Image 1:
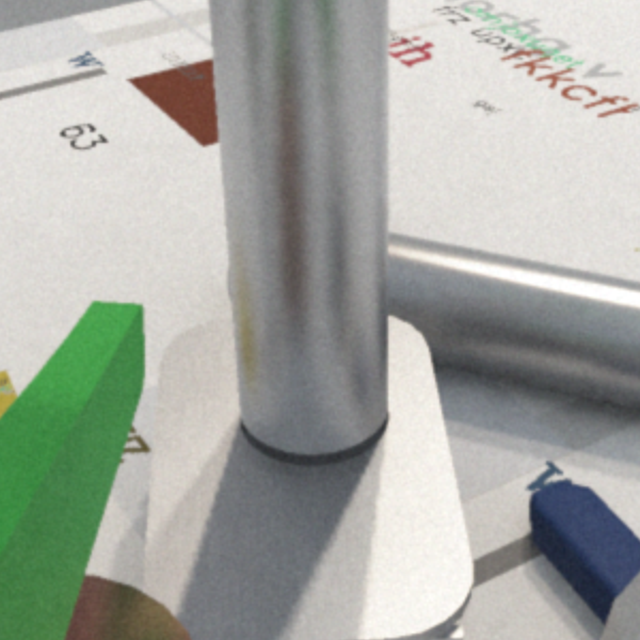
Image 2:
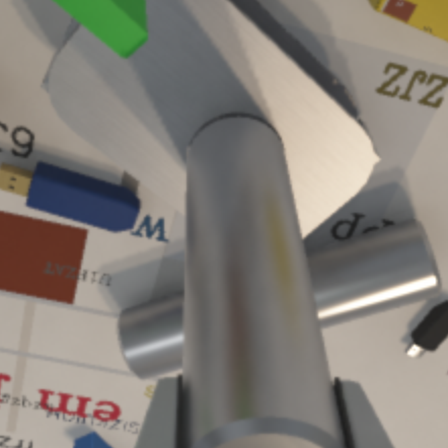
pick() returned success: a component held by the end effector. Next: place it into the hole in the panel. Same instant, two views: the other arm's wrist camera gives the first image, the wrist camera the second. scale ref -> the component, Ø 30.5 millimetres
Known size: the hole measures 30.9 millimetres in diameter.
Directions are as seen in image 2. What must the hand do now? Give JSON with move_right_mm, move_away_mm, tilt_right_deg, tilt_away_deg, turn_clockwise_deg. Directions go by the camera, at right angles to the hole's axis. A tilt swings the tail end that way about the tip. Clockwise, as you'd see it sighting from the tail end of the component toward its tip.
{"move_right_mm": 0.0, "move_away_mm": 0.1, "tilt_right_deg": 0, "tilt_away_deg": 0, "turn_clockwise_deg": 0}
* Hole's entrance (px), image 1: (314, 416)
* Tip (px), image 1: (314, 412)
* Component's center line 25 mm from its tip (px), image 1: (310, 313)
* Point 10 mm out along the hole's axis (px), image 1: (313, 378)
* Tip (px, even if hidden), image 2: (235, 160)
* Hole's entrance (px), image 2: (235, 158)
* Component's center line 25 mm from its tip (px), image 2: (239, 201)
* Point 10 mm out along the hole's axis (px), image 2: (237, 174)
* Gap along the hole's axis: 1.0 mm
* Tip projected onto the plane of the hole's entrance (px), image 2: (235, 158)
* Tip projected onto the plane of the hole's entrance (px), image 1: (314, 416)

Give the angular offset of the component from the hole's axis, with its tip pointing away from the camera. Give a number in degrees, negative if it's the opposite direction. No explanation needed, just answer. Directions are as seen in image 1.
0
